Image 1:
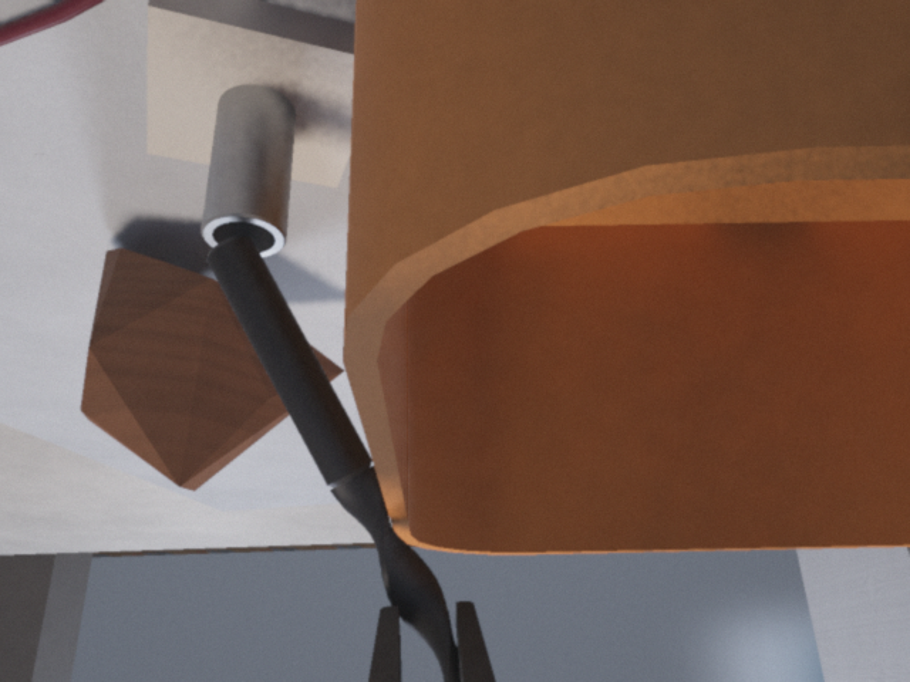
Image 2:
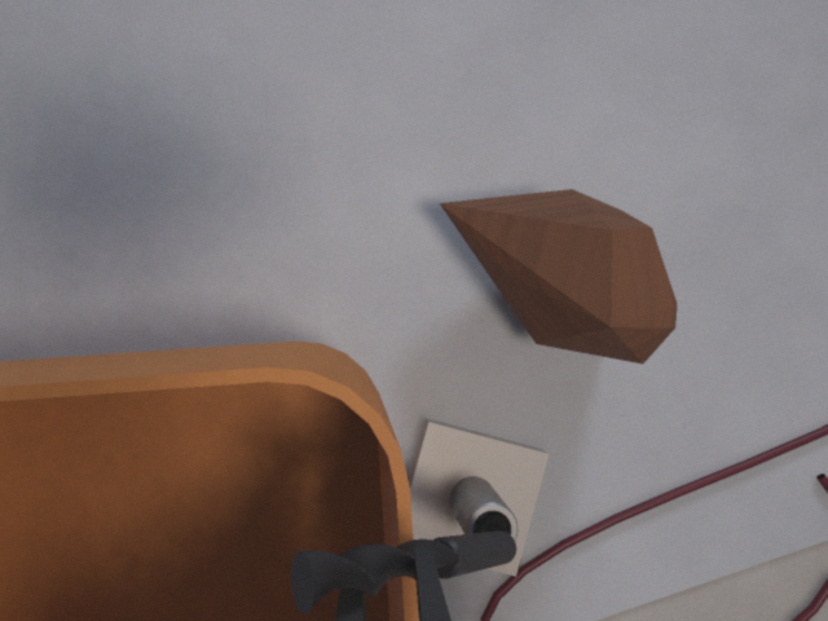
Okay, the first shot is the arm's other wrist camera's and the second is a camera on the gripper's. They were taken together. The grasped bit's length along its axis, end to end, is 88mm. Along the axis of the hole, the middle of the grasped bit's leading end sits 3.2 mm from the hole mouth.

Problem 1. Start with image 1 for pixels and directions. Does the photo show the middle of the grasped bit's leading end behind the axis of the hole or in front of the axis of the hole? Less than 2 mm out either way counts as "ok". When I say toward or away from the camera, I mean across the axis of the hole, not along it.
In front
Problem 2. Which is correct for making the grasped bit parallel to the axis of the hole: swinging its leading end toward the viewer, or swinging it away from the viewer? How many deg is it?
Away, 10°
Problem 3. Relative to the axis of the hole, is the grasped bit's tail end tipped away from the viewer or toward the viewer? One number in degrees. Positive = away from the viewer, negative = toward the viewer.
+10
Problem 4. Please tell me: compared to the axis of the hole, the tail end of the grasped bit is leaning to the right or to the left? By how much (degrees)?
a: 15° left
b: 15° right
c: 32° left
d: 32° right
d
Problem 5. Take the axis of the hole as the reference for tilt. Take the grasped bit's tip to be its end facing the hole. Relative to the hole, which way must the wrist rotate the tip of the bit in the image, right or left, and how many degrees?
Right, 32 degrees
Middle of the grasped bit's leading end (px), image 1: [227, 245]
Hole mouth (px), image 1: [244, 238]
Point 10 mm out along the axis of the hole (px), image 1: [238, 294]
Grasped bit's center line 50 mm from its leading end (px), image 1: [386, 539]
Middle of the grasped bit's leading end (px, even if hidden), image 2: [502, 547]
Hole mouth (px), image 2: [492, 530]
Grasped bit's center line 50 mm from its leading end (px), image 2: [419, 561]
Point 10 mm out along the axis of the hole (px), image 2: [501, 544]
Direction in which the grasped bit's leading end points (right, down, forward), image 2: [0.42, 0.27, 0.87]
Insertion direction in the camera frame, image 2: [-0.08, 0.00, 1.00]
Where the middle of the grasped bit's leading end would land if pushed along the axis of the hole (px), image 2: [499, 542]
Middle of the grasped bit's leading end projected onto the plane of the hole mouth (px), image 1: [229, 227]
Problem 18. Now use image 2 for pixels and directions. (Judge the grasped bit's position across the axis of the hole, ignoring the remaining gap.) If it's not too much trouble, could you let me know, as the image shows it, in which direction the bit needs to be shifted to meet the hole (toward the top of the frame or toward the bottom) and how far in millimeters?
Toward the top of the frame, 3.1 mm
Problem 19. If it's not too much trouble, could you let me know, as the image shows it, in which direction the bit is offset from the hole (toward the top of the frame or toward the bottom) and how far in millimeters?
Toward the bottom of the frame, 3.1 mm
